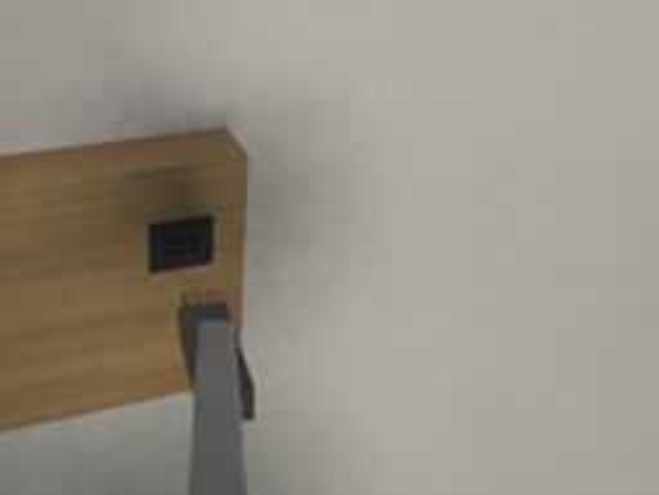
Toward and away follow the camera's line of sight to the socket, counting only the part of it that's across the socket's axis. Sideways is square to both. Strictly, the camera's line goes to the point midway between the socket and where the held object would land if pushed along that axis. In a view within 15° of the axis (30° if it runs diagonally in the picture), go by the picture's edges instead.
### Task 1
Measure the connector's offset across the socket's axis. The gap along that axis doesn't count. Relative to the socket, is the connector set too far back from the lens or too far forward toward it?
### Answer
Too far back from the lens, 2 mm.
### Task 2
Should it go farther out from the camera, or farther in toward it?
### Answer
Farther in toward the camera, 2 mm.
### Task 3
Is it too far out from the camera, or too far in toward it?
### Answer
Too far out from the camera, 2 mm.
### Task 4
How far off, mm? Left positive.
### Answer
2 mm
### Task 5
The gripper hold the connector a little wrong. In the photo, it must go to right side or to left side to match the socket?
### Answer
Right side
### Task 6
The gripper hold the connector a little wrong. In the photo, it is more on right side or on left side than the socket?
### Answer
Left side
